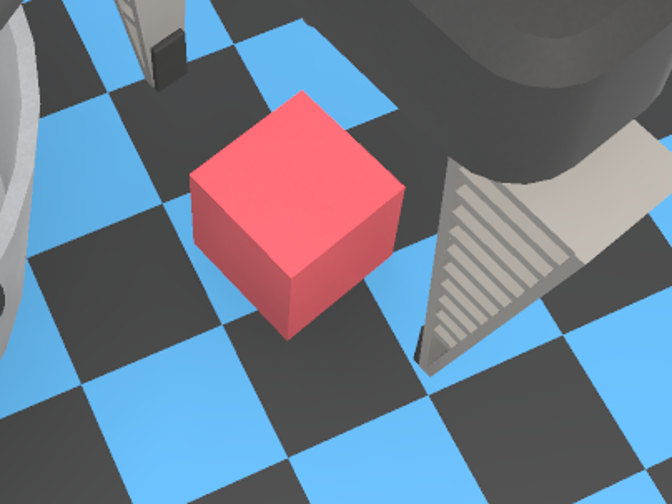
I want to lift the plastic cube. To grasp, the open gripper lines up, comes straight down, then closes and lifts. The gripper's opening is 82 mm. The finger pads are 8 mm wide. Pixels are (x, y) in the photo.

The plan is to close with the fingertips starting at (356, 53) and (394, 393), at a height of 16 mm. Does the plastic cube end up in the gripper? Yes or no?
No
